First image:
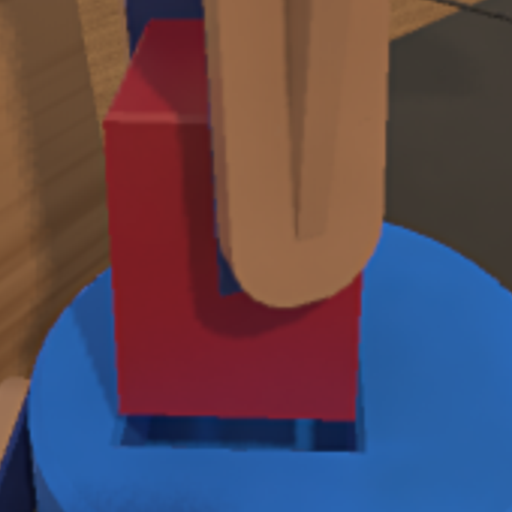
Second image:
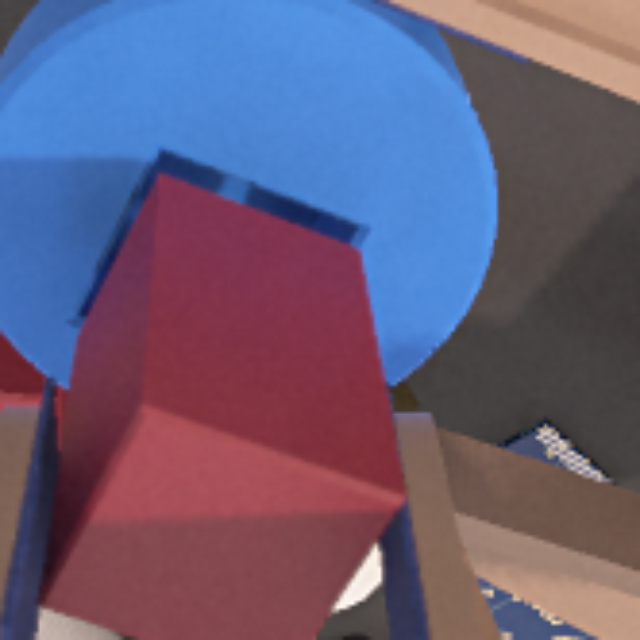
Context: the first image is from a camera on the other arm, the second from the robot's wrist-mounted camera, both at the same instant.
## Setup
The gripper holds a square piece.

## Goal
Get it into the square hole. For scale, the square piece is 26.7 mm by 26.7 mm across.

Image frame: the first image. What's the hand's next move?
It's lined up and straight, so push it straight in.
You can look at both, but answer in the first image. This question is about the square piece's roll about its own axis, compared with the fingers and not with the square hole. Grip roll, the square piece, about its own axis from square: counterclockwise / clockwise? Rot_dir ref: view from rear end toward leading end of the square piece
clockwise
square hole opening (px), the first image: [246, 357]
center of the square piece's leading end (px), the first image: [245, 340]
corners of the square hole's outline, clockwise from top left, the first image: [157, 286], [349, 291], [357, 445], [119, 439]
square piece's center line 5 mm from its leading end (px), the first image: [245, 307]
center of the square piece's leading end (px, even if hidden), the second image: [216, 291]
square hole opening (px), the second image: [216, 276]
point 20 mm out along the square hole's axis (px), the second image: [217, 392]
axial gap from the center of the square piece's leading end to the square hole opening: 2.7 mm
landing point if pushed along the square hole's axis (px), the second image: [216, 277]
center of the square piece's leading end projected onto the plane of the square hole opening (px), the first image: [245, 357]
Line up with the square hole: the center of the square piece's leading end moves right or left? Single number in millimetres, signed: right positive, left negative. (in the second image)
+0.1
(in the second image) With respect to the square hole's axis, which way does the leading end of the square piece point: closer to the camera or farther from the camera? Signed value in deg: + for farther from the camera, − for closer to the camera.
0
